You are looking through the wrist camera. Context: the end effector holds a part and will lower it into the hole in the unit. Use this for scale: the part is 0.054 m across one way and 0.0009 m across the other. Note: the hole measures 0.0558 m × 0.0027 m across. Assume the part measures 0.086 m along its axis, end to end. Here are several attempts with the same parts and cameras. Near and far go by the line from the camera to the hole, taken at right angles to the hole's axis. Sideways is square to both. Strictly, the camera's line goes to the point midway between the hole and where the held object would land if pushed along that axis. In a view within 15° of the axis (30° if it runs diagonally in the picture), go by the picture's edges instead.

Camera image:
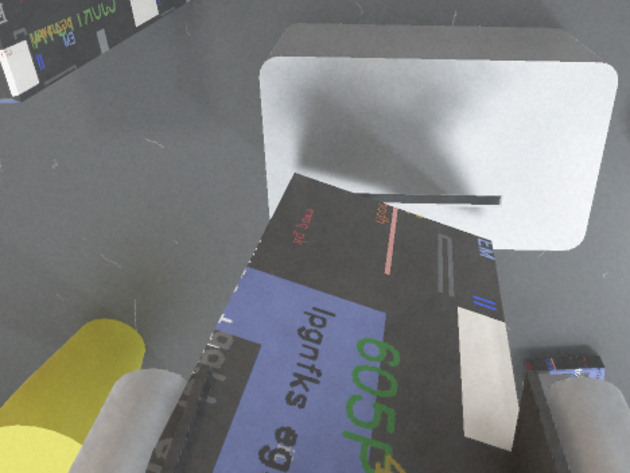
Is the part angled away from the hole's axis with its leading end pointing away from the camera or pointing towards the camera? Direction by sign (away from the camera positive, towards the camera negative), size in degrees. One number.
1
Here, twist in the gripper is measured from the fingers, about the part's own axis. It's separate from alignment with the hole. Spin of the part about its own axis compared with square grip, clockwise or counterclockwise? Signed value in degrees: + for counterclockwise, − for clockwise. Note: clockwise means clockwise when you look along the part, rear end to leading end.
-18
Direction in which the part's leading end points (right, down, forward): [0.10, -0.43, 0.90]

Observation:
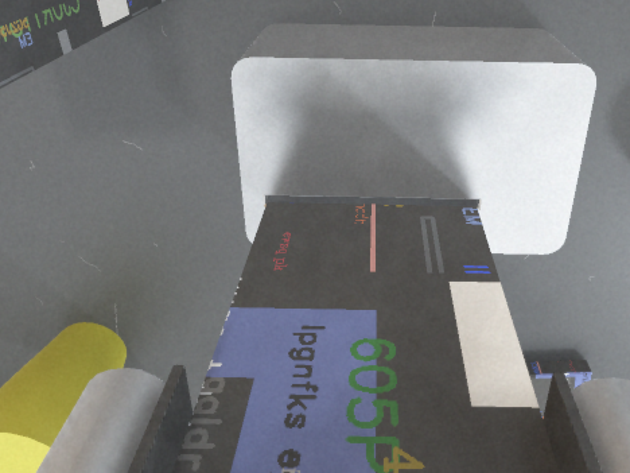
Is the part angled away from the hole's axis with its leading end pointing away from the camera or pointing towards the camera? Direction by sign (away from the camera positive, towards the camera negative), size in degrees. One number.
0
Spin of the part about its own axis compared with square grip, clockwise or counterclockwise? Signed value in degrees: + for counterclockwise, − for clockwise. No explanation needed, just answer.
0
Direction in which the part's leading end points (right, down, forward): [0.01, -0.44, 0.90]

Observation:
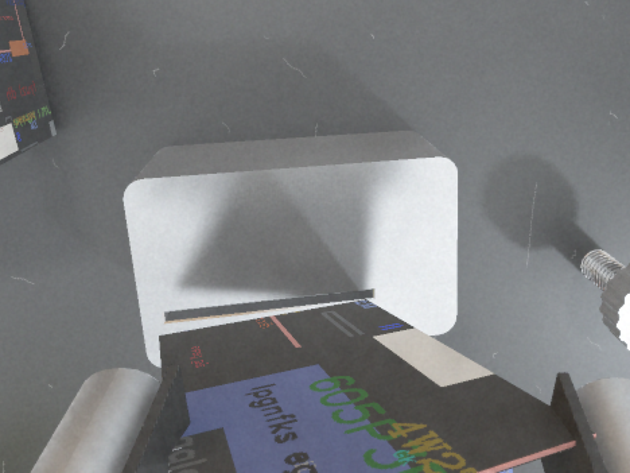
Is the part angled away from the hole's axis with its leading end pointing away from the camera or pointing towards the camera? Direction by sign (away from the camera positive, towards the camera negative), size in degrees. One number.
16
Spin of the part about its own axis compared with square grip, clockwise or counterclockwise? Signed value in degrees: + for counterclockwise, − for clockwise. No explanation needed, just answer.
6
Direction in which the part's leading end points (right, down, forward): [-0.38, 0.02, 0.93]

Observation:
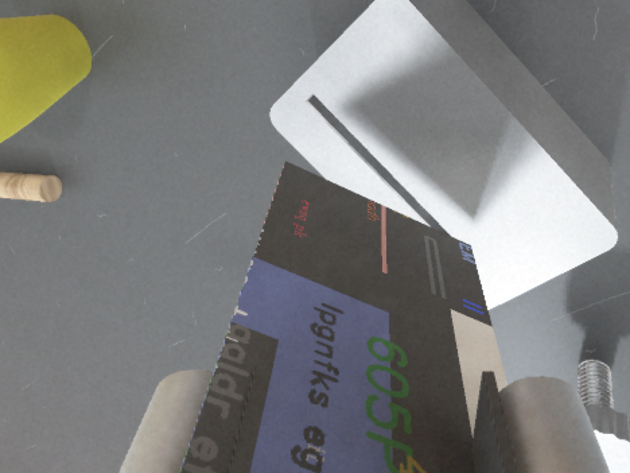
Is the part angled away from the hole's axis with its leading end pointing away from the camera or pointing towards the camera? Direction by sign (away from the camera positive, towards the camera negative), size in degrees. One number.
10
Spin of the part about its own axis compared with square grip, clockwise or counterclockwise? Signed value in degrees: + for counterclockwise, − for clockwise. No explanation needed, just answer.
-26
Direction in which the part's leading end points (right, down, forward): [0.01, -0.44, 0.90]

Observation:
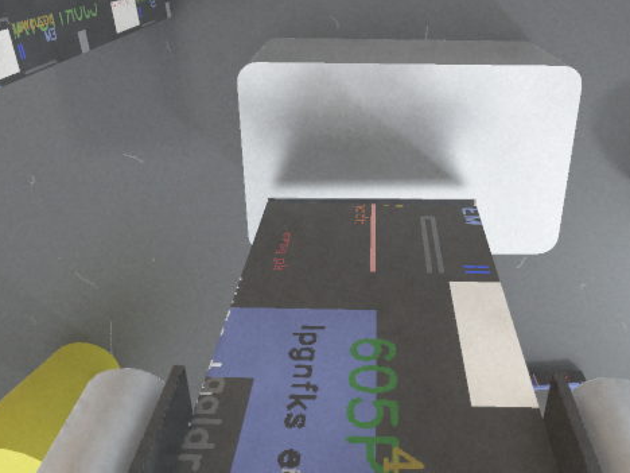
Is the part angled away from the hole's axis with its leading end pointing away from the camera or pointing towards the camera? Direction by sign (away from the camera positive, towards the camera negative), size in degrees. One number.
-4
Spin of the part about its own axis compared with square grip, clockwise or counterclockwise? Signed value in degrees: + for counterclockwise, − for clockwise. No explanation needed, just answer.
0
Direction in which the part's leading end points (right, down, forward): [0.01, -0.44, 0.90]

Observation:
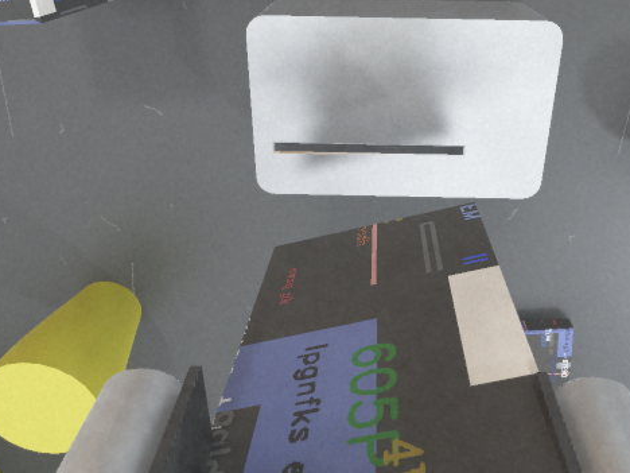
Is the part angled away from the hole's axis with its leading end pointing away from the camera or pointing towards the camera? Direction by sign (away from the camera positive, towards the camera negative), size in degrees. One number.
3
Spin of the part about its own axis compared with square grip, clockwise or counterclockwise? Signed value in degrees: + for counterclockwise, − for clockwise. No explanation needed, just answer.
15
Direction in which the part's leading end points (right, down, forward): [0.01, -0.35, 0.94]

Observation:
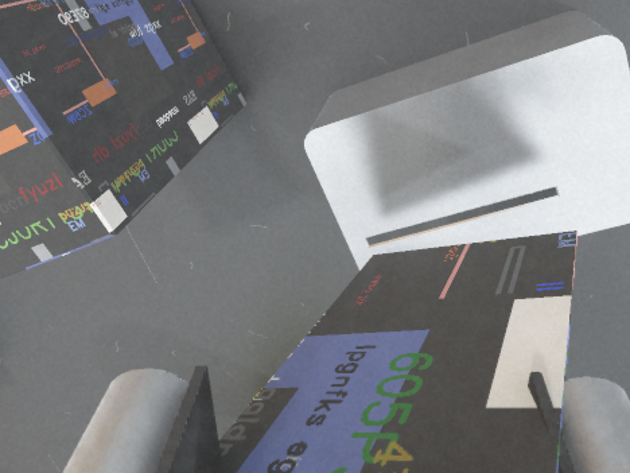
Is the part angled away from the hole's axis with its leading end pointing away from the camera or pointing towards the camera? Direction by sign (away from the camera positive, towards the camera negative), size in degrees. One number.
8
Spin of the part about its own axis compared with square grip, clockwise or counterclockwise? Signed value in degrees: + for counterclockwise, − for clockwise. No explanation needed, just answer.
18
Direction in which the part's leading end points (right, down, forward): [0.36, -0.28, 0.89]

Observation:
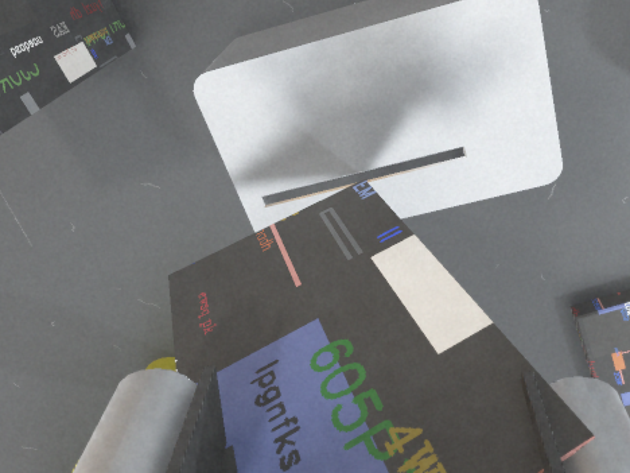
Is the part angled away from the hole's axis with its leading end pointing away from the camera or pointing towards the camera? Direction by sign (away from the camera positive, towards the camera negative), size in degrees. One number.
8
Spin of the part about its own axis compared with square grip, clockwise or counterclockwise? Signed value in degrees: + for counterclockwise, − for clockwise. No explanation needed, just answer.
20
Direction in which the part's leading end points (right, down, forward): [-0.36, -0.36, 0.86]
